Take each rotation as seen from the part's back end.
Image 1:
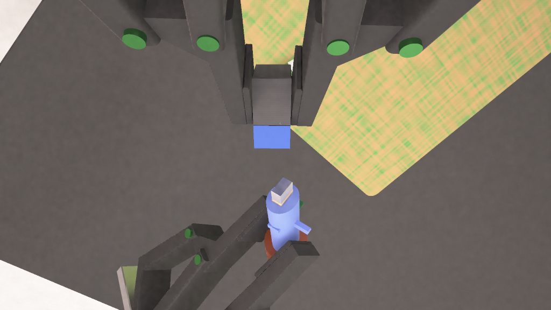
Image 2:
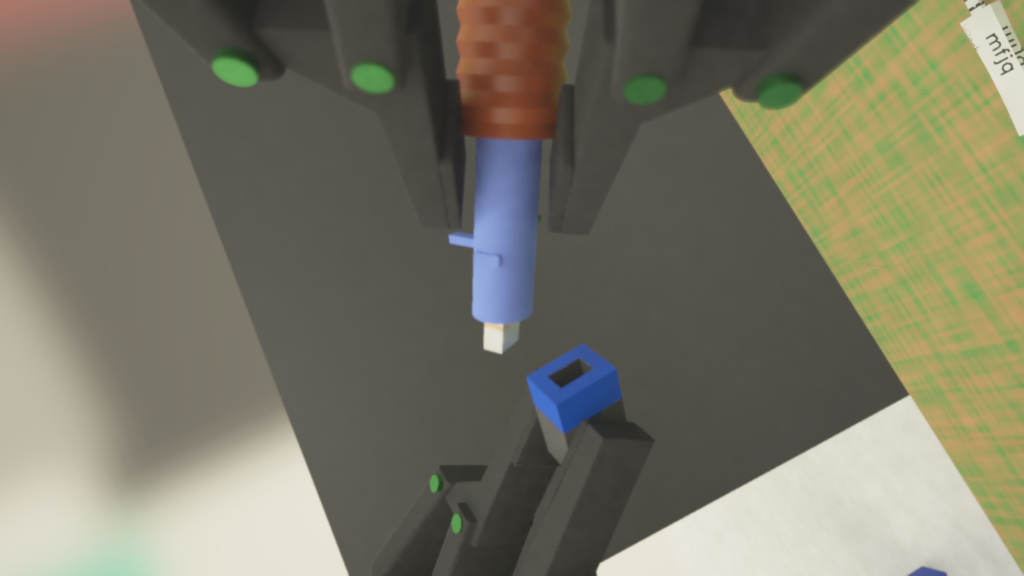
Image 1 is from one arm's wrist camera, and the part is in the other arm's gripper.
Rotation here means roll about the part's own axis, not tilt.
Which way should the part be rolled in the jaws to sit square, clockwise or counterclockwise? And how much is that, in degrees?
counterclockwise, 27°
